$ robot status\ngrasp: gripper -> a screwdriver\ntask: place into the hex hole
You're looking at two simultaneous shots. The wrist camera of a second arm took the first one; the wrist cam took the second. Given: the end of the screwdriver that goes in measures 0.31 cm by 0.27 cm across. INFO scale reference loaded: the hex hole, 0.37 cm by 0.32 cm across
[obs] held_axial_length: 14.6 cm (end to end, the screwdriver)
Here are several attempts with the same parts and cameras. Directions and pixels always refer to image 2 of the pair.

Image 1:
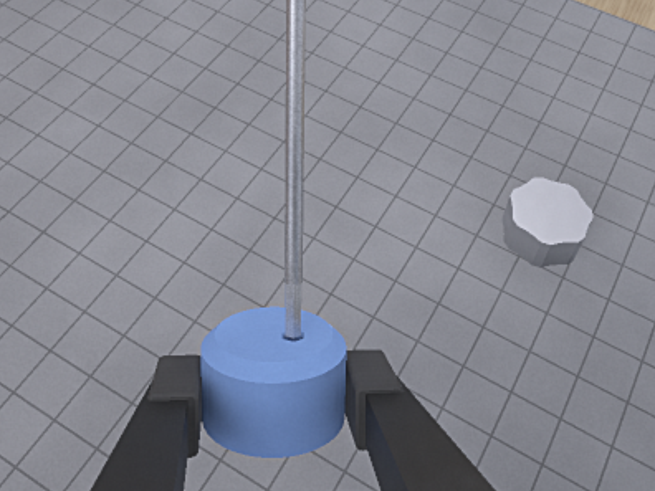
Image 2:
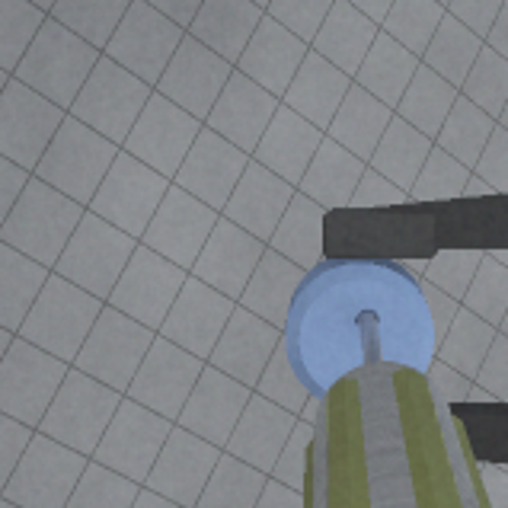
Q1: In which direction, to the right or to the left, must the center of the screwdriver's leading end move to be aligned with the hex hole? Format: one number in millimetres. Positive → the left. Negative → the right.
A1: 0.0
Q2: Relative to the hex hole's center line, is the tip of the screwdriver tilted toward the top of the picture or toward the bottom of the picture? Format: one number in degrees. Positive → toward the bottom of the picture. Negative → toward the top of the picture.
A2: 0
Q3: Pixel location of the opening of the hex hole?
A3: [367, 320]
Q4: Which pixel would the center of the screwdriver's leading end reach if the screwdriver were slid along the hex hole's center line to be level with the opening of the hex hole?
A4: [367, 320]
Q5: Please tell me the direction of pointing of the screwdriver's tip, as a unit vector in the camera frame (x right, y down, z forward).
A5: [-0.08, -0.03, 1.00]

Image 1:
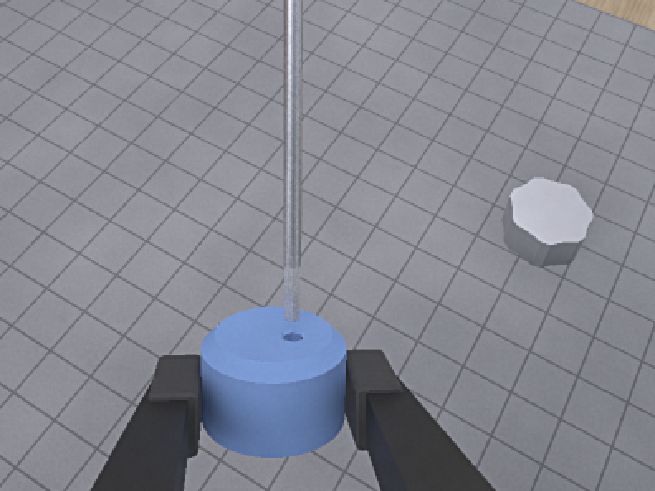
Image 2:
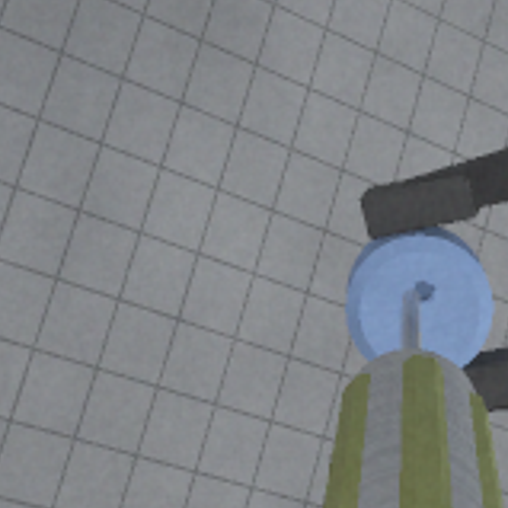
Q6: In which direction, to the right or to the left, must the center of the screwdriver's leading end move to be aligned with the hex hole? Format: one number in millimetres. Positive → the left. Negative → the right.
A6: -2.1
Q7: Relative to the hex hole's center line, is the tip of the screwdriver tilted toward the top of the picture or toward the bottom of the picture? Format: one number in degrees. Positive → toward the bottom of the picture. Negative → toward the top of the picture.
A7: -1
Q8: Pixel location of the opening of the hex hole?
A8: [422, 291]
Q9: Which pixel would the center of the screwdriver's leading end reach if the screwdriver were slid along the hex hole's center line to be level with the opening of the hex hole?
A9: [410, 294]
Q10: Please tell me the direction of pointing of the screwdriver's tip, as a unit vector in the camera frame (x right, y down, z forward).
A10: [-0.02, -0.07, 1.00]
